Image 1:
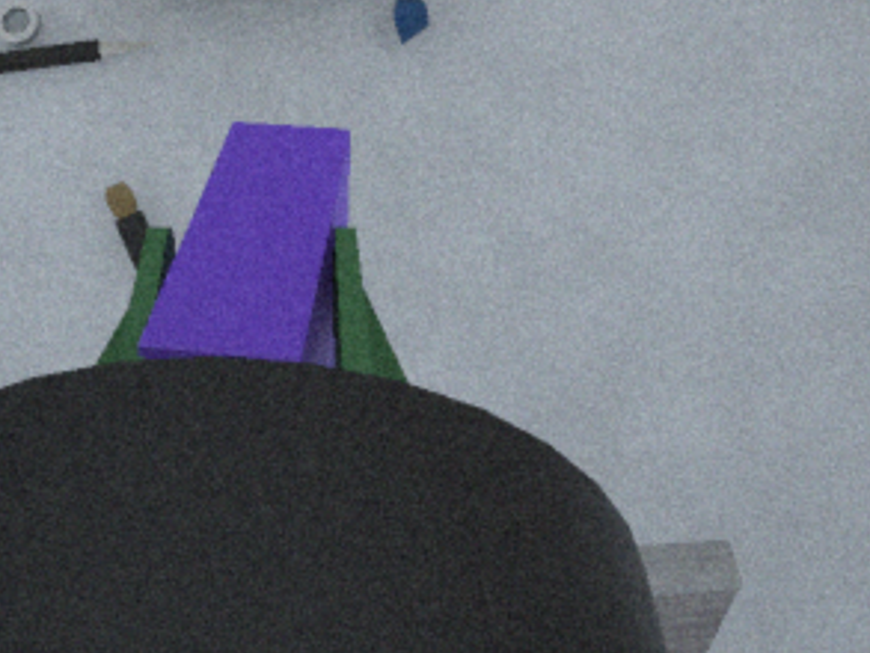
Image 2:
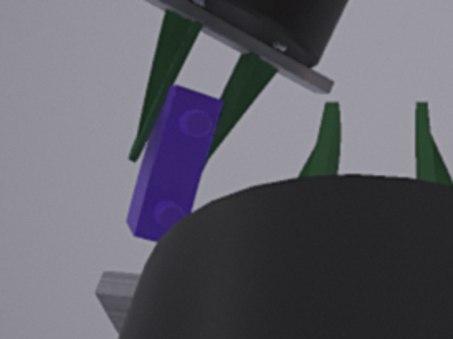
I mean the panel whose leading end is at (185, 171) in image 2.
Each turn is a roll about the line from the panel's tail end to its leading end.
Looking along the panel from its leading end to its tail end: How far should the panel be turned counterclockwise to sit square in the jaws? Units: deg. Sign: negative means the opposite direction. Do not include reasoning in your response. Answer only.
-8
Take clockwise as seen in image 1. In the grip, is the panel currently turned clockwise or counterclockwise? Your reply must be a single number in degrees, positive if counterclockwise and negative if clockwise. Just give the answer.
-8
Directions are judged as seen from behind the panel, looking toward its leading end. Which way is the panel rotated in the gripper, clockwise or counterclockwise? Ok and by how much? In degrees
clockwise, 8°
